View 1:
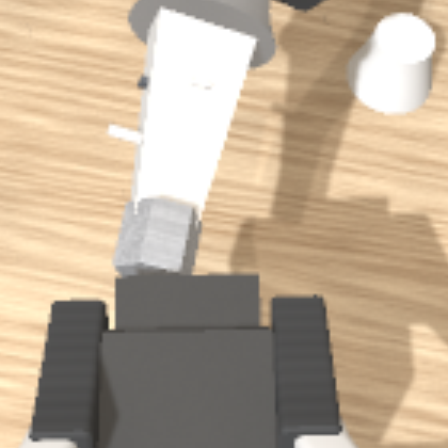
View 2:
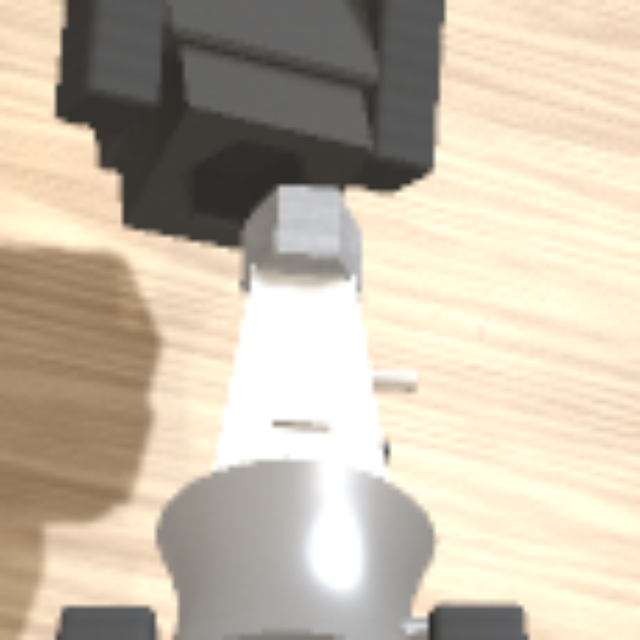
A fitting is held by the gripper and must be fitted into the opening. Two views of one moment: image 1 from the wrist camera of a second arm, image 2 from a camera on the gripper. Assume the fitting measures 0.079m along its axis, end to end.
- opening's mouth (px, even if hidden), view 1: [189, 300]
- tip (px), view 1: [151, 277]
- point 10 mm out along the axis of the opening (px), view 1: [189, 238]
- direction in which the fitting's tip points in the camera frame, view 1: [-0.17, 0.91, -0.37]
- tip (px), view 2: [303, 225]
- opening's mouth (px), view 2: [247, 188]
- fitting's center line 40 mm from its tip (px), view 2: [296, 526]
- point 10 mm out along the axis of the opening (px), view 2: [258, 265]
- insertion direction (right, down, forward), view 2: [-0.15, -0.83, 0.54]
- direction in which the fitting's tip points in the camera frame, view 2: [-0.01, -0.74, 0.67]
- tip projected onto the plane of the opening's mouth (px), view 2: [298, 197]
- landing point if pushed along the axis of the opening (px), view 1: [150, 300]
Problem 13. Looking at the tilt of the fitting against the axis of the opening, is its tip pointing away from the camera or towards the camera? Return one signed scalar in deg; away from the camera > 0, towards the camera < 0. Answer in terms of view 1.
5
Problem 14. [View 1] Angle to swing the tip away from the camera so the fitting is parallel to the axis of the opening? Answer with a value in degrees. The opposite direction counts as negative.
-5
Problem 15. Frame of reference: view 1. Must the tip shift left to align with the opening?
no
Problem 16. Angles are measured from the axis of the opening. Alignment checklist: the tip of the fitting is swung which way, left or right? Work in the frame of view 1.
left
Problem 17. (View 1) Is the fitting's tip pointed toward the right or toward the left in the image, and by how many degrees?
Toward the left, 11°
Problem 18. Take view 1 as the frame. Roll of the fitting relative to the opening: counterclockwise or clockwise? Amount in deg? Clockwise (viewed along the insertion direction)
counterclockwise, 18°
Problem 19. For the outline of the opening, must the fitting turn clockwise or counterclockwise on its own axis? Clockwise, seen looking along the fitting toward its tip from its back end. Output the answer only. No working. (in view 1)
clockwise
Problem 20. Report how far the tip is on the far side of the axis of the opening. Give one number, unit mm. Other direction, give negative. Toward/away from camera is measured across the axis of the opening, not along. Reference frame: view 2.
2.5
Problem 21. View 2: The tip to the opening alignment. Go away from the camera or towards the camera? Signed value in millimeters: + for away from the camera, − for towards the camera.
-2.5
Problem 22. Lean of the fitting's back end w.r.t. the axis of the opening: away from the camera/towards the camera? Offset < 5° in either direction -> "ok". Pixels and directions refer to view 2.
towards
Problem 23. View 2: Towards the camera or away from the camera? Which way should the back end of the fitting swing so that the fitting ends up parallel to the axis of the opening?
away
